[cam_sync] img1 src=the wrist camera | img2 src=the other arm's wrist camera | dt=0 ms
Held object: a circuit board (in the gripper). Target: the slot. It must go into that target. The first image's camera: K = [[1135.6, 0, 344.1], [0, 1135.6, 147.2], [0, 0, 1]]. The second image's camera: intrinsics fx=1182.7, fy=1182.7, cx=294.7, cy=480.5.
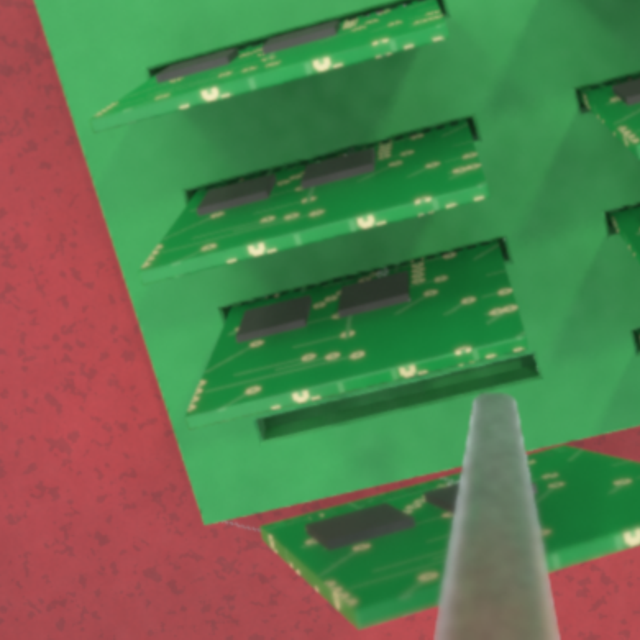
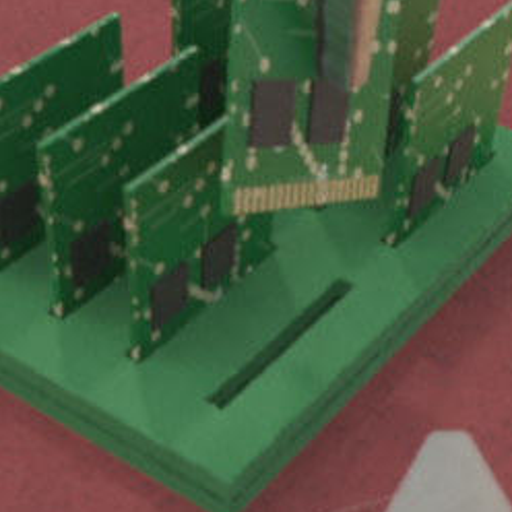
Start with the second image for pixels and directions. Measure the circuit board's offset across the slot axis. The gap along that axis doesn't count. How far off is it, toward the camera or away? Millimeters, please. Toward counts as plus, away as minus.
-2.3 mm
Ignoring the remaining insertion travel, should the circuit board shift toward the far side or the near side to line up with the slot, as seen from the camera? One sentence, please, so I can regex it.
It should shift toward the near side.
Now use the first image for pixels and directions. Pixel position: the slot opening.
(396, 398)
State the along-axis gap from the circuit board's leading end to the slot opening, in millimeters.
27.4 mm
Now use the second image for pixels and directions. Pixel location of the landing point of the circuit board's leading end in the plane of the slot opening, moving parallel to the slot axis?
(294, 331)
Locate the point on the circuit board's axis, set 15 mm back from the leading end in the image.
(313, 110)
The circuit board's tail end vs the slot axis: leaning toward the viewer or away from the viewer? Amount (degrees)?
away, 27.1°
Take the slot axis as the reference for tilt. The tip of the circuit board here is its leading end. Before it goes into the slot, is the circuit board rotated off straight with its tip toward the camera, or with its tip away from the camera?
It's rotated with its tip toward the camera.
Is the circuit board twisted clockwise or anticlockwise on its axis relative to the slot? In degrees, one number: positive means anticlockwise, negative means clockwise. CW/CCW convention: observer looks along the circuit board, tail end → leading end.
-5.9
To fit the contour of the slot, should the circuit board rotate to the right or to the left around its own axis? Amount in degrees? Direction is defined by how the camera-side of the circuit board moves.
right, 5.9°
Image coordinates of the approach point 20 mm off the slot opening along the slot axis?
(291, 250)
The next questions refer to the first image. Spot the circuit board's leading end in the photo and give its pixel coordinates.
(419, 490)
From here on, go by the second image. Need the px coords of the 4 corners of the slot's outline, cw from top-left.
(205, 399), (339, 276), (355, 284), (221, 409)
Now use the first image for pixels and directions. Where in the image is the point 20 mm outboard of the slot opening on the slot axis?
(395, 464)
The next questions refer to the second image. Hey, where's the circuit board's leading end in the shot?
(305, 206)
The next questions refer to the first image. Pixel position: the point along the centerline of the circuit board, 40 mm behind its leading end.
(568, 554)
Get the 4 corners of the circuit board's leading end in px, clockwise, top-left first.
(260, 525), (562, 444), (565, 457), (263, 539)
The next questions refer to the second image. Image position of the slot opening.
(284, 339)
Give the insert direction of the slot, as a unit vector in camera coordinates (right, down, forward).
[-0.07, 0.65, 0.76]
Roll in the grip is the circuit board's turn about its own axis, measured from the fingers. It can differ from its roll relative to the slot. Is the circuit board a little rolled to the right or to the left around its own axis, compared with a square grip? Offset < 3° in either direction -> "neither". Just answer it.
right
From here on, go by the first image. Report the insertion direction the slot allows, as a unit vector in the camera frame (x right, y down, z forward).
[0.05, -0.20, 0.98]
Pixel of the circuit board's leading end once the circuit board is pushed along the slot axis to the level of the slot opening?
(415, 396)
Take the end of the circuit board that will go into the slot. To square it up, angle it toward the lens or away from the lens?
Toward the lens
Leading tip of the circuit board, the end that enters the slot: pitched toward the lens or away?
Away
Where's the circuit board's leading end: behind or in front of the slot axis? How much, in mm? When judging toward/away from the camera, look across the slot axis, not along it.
in front, 0.4 mm
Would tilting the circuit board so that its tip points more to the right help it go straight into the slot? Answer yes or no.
yes
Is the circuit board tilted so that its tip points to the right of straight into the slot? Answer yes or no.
no
